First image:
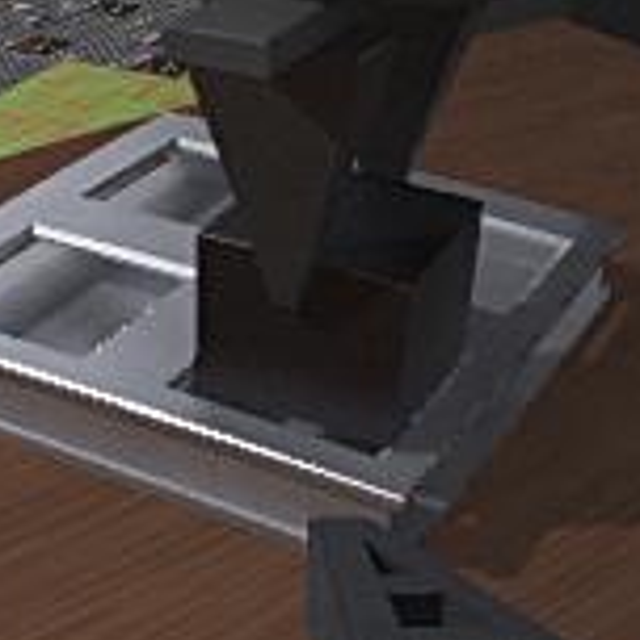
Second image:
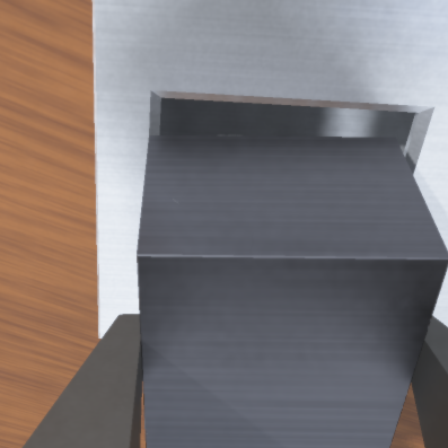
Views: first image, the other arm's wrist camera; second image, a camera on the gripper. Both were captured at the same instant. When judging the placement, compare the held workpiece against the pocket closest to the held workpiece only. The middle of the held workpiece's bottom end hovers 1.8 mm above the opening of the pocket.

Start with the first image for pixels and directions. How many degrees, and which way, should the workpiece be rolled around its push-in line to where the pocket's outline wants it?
3.5° clockwise.

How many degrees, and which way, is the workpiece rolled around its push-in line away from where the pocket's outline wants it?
3.5° counterclockwise.

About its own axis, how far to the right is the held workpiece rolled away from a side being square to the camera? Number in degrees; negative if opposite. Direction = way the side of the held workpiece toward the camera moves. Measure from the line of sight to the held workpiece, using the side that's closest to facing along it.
-20.6

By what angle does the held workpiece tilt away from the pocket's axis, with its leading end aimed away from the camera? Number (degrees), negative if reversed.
1.2

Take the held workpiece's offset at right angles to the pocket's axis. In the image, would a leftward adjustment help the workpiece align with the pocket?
Yes

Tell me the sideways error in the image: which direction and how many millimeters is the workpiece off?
Right, 1.8 mm

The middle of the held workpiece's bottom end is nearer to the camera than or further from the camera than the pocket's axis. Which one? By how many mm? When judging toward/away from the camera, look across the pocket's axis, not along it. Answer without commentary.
Nearer, 2.7 mm
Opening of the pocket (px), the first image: [324, 368]
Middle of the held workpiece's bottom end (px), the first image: [334, 368]
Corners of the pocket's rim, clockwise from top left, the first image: [175, 385], [280, 297], [464, 353], [376, 452]
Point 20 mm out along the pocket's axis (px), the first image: [331, 278]
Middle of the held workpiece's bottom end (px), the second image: [262, 237]
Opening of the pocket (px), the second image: [272, 220]
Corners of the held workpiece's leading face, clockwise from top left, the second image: [148, 134], [395, 136], [354, 321], [154, 319]
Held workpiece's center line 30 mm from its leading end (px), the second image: [276, 351]
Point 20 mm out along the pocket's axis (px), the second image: [285, 288]
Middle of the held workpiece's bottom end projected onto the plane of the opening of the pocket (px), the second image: [261, 232]
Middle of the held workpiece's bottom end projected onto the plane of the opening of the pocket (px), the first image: [333, 376]

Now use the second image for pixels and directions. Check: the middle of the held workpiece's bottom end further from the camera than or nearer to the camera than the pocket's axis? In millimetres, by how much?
Further, 2.2 mm

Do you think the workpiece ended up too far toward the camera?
No
